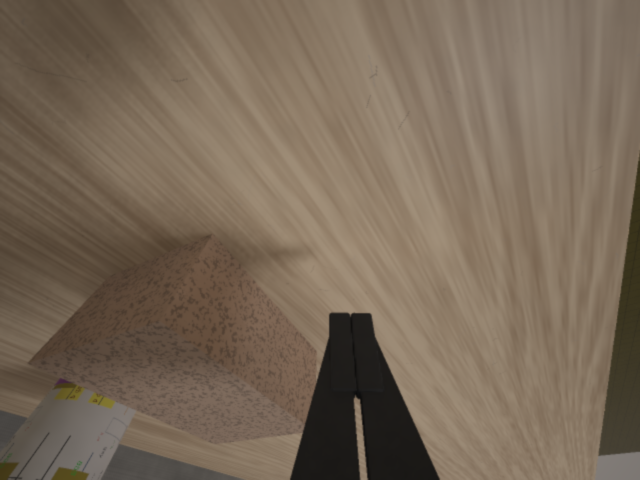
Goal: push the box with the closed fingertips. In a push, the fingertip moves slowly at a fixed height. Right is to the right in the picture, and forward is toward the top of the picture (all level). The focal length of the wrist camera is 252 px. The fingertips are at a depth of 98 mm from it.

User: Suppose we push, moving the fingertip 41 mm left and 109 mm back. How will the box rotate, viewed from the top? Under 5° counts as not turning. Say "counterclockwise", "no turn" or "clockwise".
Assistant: clockwise

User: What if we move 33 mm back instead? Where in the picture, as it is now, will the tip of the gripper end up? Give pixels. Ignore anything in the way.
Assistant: [344, 360]

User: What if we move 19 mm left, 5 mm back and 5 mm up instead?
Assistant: [299, 335]
